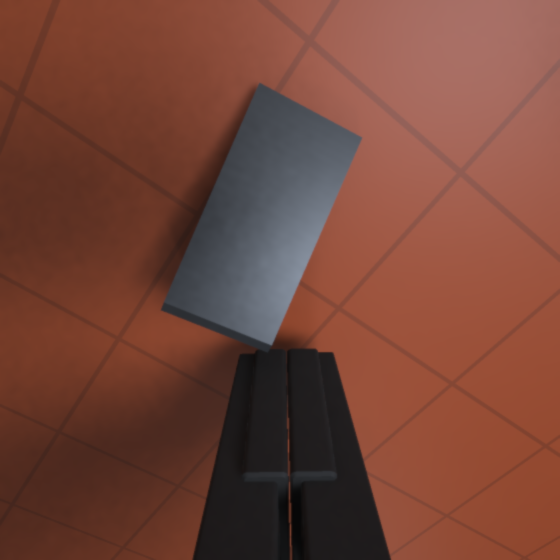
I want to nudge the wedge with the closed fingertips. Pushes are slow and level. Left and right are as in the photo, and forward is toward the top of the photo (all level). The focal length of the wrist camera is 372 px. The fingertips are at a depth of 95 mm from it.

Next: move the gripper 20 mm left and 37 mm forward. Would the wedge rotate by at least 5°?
Yes.

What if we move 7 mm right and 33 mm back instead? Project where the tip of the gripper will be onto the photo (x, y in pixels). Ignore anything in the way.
[308, 479]

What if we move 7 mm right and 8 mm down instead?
[310, 371]
